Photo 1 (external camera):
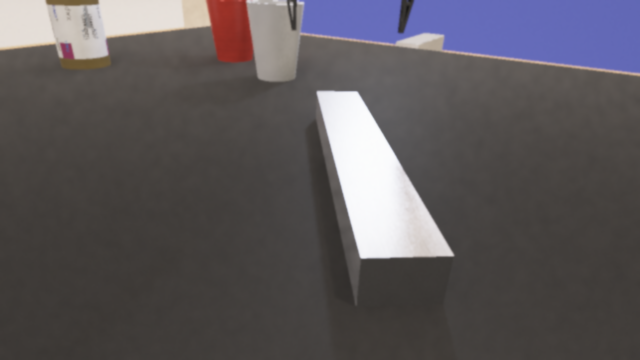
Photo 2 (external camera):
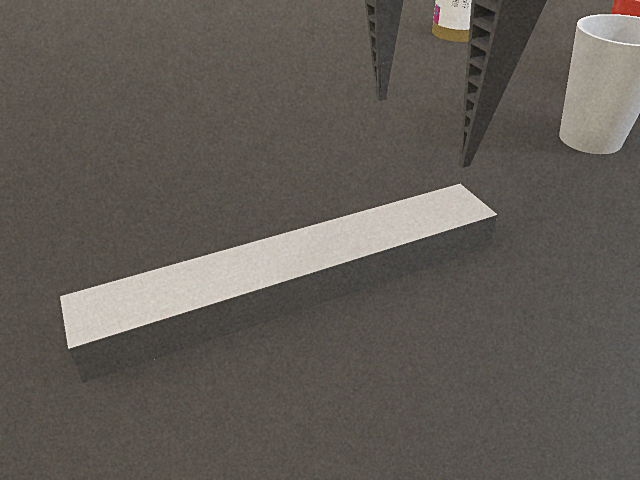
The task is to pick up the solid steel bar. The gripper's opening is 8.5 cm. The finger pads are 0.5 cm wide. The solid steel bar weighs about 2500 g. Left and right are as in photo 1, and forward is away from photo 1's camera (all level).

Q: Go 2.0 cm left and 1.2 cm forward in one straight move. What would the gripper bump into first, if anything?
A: Nothing
